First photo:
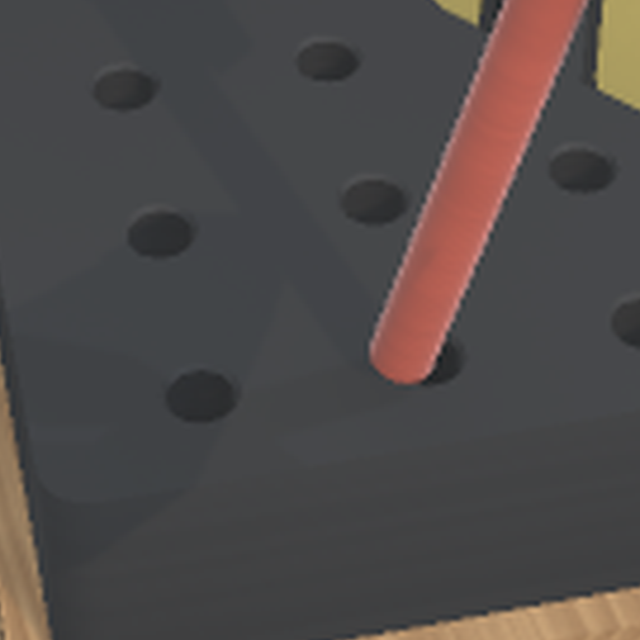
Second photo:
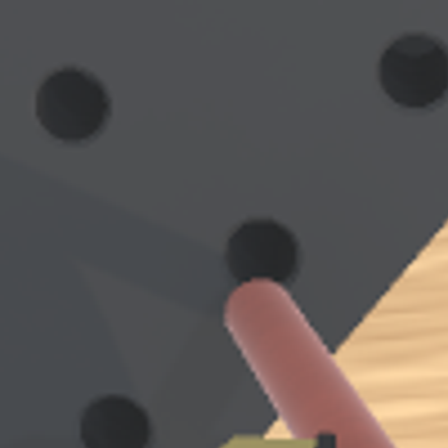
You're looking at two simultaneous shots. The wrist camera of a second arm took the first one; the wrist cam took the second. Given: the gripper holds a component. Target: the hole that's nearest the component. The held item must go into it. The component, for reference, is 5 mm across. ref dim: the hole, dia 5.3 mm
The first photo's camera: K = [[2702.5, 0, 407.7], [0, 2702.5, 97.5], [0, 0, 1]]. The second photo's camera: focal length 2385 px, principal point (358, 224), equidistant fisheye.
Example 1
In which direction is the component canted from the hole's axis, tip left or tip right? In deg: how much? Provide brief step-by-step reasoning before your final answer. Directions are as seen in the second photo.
Tip at (257, 311)
20 mm back along its center line: (312, 396)
If it were straight, that would be at (238, 400)
The difference has a component of 71.7 px right
At about 15.47 px/mm, that's 71.7 / 15.47 = 4.6 mm
Its back end leans asin(4.6 / 20) = 13° that way, so its tip points left
Answer: 13° left

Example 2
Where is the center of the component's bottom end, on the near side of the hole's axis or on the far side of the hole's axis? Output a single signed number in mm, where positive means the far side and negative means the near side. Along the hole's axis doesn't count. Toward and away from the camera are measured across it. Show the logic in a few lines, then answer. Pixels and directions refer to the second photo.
The second photo: tip at (257, 311), hole at (260, 257)
The first photo: tip at (400, 357), hole at (426, 355)
Let g be the gap along the axis, d the offset away from the second photo's camera, and s the offset to the right in the second photo
s ≈ 0.7 mm
In the second photo it looks 3.9 mm out along the axis: 0.27 g + 0.96 d - 0.01 s = 3.9
In the first photo it looks -0.2 mm out along the axis: 0.67 g - 0.5 d - 0.54 s = -0.2
Solving: g = 2.7 mm, d = 3.3 mm
Answer: 3.3

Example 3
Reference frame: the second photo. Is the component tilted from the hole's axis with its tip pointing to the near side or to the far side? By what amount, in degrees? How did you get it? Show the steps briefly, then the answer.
Tip at (257, 311)
20 mm back along its center line: (312, 396)
If it were straight, that would be at (238, 400)
The difference has a component of 17.3 px to the near side
At about 14.61 px/mm, that's 17.3 / 14.61 = 1.2 mm
Its back end leans asin(1.2 / 20) = 3° that way, so its tip points to the far side
Answer: 3° to the far side

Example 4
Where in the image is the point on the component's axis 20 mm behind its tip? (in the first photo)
(463, 202)

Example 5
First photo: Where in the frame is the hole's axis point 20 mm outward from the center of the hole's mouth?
(436, 170)

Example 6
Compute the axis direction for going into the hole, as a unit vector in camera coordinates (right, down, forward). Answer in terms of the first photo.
[-0.03, 0.74, 0.67]

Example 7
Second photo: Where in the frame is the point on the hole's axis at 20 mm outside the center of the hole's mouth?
(241, 338)

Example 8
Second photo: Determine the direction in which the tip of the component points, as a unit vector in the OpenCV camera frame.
[-0.22, -0.24, 0.95]

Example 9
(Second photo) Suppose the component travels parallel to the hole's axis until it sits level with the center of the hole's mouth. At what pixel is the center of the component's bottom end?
(260, 301)

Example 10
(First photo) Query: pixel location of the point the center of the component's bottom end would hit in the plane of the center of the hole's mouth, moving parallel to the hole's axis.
(399, 381)
